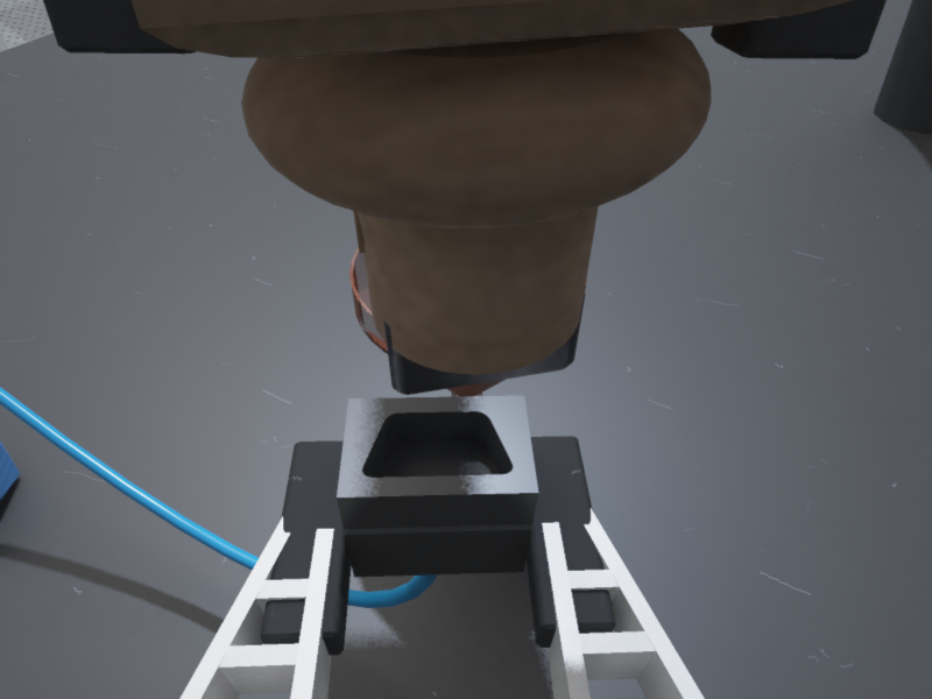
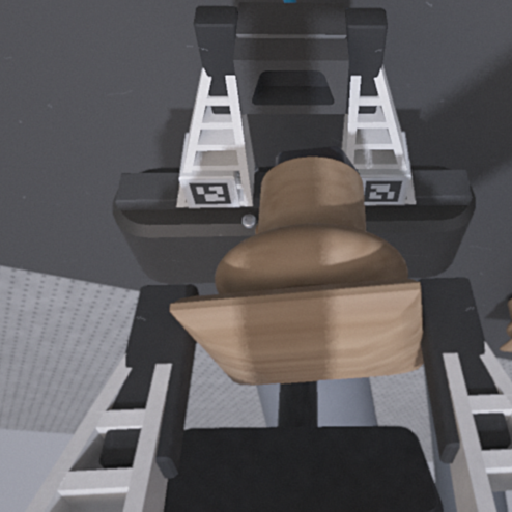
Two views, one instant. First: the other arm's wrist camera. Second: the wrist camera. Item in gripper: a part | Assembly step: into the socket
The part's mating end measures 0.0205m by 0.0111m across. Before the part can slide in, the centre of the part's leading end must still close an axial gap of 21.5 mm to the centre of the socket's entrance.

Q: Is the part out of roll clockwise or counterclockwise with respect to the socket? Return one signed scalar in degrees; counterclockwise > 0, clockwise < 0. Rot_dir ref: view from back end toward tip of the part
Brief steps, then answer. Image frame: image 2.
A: Across its tip, its midline runs from [271, 168] to [354, 159]
Matched to the socket, that would run from [270, 163] to [355, 164]
So it's rolled about 10° counterclockwise
Answer: 10
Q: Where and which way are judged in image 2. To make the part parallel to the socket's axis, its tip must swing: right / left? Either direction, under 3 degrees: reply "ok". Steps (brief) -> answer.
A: Tip at [312, 164]
30 mm back along its center line: [311, 281]
If it were straight, that would be at [315, 281]
The difference has a component of 3.7 px left
At about 5.11 px/mm, that's 3.7 / 5.11 = 0.7 mm
Its back end leans asin(0.7 / 30) = 1° that way, so its tip points right
Answer: ok
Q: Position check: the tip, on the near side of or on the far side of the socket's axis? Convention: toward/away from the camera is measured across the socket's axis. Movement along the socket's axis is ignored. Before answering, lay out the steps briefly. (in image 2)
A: Image 2: tip at [312, 164], socket at [292, 88]
Image 1: tip at [475, 349], socket at [437, 442]
Let g be the gap along the axis, d the offset away from image 2's camera, and s the offset to the right in image 2
s ≈ 4.6 mm
In image 2 it looks 16.7 mm out along the axis: 0.68 g + 0.74 d - 0.02 s = 16.7
In image 1 it looks 10.5 mm out along the axis: 0.61 g - 0.79 d - 0.01 s = 10.5
Solving: g = 21.3 mm, d = 3.1 mm
Answer: Far side
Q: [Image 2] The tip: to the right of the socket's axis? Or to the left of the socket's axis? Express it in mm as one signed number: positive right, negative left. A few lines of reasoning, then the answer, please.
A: Tip at [312, 164], socket at [292, 88]
Gap along the axis ≈ 21.5 mm
Pushed straight in, it lands at [311, 98]
Its miss has a component of 18.6 px right
Scale that way ≈ 4.05 px/mm
Offset = 18.6 / 4.05 = 4.6 mm
Answer: 4.6
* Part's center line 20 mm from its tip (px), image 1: [478, 195]
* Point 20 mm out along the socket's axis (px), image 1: [436, 340]
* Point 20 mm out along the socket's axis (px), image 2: [292, 150]
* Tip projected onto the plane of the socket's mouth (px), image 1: [470, 460]
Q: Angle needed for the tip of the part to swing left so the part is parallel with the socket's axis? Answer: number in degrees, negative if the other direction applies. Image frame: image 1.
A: 1
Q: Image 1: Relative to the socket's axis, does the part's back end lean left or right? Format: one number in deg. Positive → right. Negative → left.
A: -1
